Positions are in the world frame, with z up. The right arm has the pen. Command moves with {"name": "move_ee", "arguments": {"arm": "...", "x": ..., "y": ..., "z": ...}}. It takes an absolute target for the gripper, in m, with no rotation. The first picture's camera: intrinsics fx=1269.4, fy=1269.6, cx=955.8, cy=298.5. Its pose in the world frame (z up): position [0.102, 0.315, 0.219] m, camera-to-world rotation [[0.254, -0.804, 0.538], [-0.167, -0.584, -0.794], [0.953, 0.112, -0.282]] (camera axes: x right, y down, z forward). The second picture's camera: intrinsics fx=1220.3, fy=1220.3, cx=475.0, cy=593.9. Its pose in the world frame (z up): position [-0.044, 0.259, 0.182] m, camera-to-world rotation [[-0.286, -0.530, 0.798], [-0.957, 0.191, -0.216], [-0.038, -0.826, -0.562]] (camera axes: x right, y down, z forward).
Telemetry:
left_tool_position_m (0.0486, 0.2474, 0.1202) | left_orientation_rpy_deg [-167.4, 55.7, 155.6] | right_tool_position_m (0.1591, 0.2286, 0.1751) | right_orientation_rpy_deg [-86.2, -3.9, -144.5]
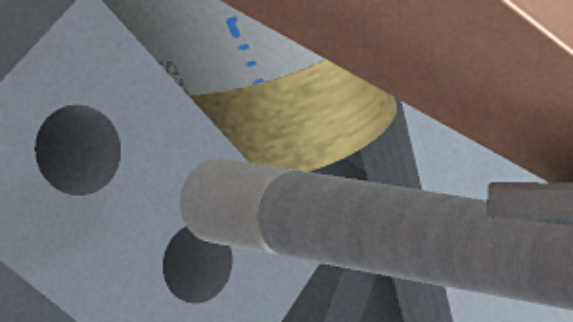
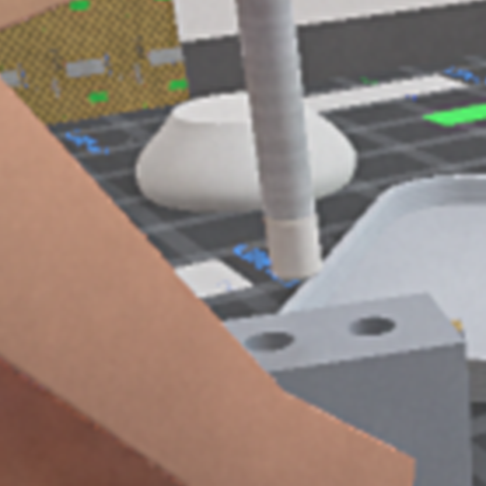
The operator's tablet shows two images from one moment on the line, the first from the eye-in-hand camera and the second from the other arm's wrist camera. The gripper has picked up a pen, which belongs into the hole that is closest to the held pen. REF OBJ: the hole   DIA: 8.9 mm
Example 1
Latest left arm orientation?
[-167.4, 55.7, 155.6]
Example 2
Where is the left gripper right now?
(0.0486, 0.2474, 0.1202)
